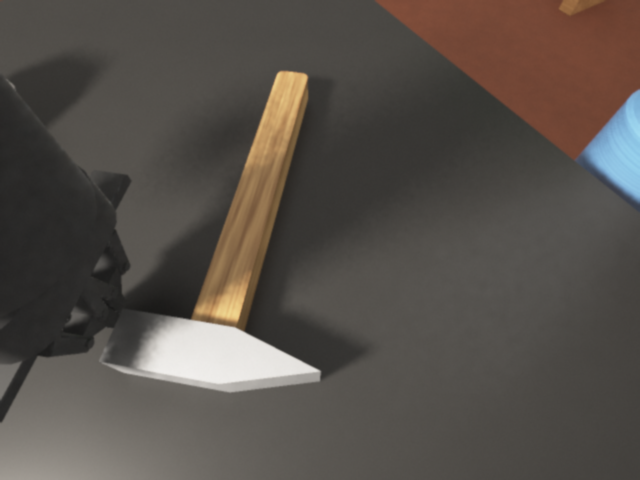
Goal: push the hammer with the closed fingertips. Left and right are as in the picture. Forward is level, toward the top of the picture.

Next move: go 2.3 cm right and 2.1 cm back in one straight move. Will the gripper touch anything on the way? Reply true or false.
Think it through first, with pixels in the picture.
Path of the gripper's tip: (109, 313) to (142, 353)
Height above the table: 0.8 cm to 0.8 cm
After 0.7 cm, a finger hits the hammer at (117, 320).
Answer: true
